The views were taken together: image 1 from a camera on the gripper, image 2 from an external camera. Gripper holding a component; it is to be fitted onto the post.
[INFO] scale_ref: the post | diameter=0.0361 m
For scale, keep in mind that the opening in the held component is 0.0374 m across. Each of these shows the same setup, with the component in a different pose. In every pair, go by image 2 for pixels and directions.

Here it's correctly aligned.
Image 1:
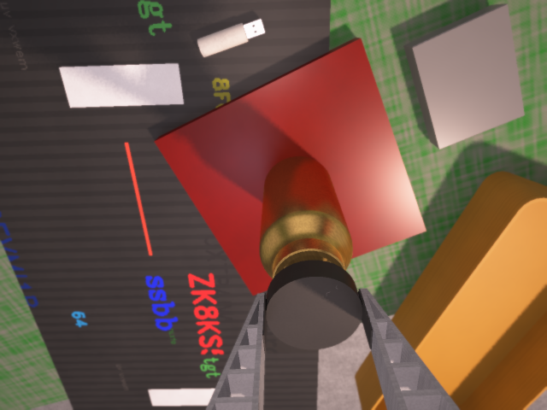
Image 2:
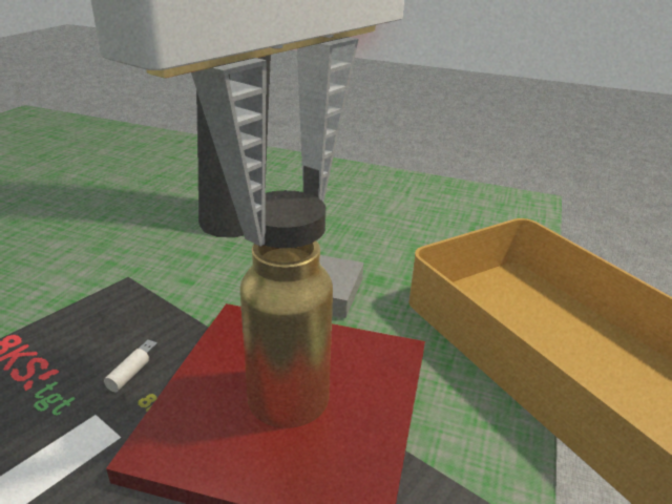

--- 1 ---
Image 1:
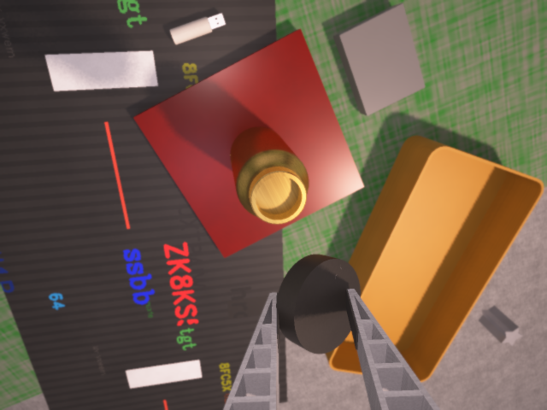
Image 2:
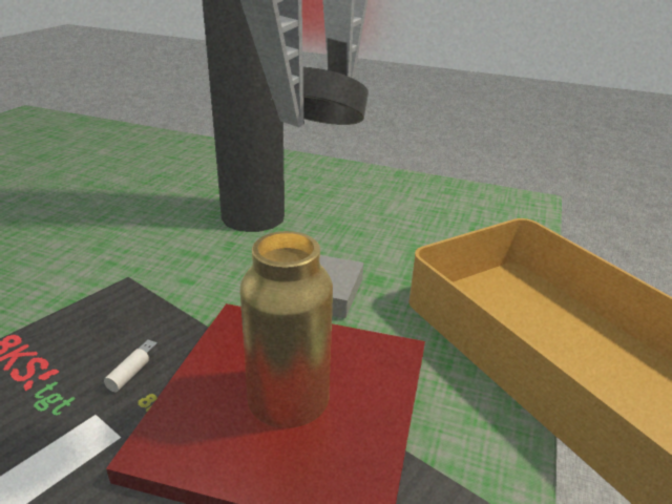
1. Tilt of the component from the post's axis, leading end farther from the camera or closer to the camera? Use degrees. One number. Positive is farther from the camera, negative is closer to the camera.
-32
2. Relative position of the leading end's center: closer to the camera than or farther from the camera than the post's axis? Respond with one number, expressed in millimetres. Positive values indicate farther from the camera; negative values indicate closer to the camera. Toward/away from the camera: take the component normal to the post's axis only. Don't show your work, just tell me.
-12.2
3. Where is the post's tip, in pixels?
(286, 247)

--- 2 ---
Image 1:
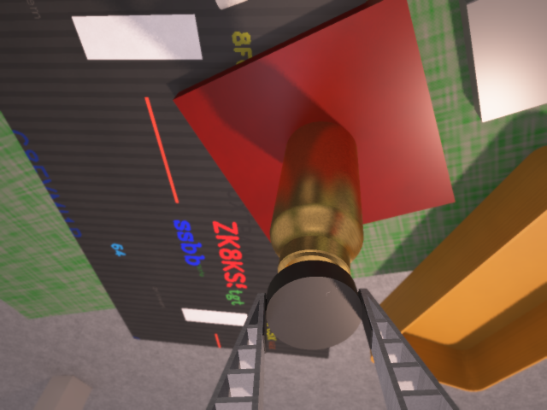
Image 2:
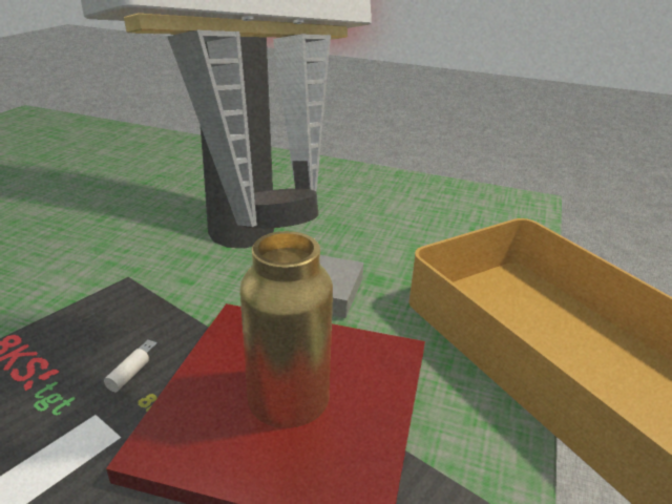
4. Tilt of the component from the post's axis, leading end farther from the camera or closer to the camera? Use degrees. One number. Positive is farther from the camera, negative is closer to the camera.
-16
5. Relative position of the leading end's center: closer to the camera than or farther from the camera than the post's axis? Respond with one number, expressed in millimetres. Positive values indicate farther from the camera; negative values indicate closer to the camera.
2.9
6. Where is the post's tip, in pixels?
(286, 247)

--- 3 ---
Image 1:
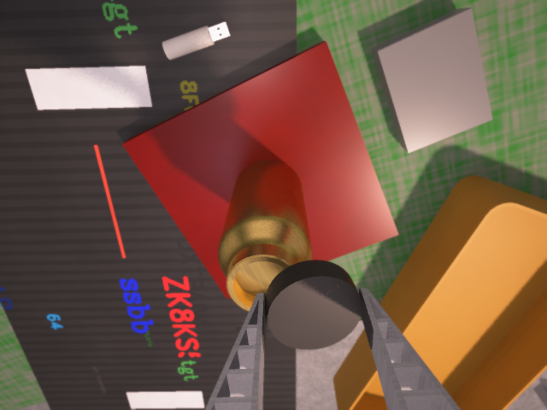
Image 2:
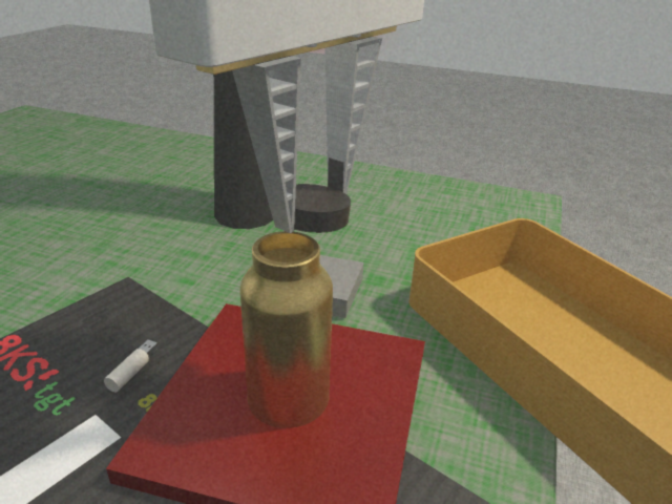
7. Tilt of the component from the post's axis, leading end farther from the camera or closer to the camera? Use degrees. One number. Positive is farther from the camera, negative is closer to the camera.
-5
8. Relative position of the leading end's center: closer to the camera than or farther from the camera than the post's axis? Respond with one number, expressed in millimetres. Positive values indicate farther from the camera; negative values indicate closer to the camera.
16.8
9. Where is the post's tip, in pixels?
(286, 247)

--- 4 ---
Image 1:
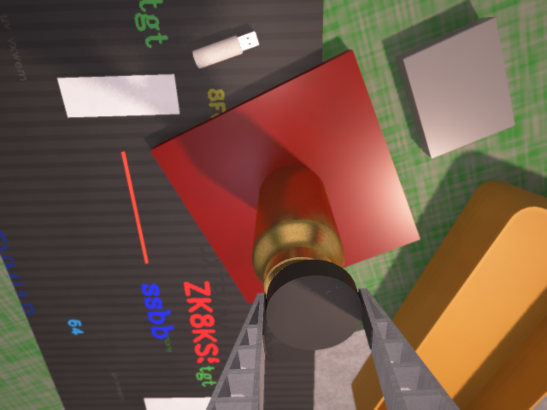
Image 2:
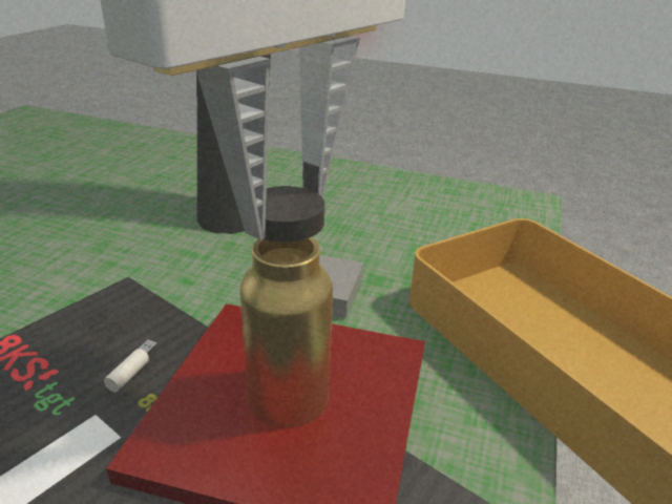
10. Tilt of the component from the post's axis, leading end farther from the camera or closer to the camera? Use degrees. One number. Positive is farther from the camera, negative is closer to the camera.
0
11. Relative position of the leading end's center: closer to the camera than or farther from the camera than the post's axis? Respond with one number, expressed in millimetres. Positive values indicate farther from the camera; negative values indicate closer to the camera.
6.1
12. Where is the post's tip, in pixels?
(286, 247)
